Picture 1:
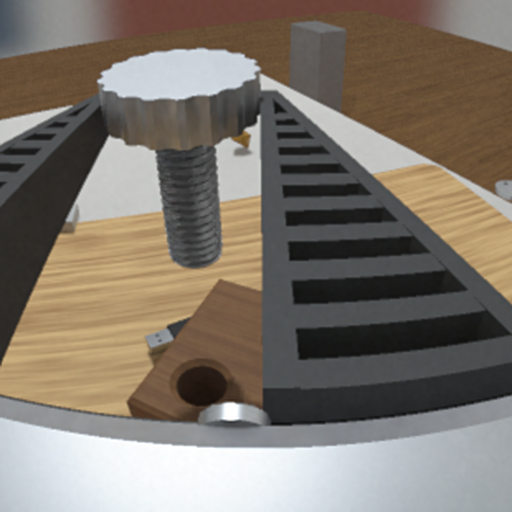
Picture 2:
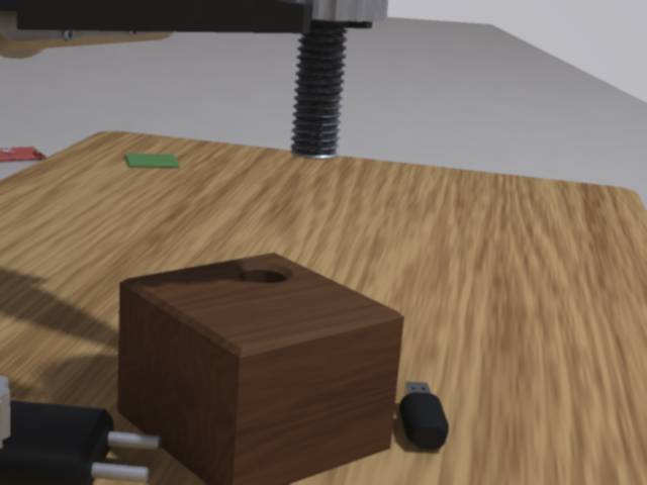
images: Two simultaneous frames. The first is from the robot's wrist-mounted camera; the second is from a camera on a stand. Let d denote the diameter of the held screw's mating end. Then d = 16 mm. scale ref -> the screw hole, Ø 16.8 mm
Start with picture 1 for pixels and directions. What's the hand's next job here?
Shift the held screw 3 mm left and 16 mm toward the camera. Then slide it straight in.
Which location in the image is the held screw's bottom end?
[196, 252]
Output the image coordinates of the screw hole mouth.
[201, 382]
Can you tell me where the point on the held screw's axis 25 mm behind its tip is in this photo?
[188, 179]
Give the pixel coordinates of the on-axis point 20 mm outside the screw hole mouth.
[196, 345]
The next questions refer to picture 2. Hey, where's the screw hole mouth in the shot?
[262, 272]
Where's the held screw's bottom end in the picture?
[314, 154]
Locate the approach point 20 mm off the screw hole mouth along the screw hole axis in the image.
[266, 215]
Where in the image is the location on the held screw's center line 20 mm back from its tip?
[318, 92]
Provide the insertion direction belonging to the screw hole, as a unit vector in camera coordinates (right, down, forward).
[-0.07, 0.95, 0.30]
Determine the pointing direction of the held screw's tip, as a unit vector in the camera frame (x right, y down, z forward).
[-0.07, 0.96, 0.28]
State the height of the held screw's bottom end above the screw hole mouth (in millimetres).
43 mm
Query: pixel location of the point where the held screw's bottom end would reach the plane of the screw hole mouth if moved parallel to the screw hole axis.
[304, 282]
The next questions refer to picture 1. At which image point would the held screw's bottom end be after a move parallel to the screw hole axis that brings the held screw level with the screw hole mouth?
[204, 345]
